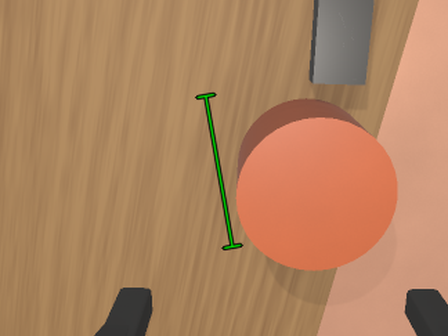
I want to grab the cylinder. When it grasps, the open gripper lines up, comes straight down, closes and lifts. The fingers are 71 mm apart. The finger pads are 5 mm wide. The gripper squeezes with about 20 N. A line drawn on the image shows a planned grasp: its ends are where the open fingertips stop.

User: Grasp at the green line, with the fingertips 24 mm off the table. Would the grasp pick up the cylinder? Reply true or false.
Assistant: false
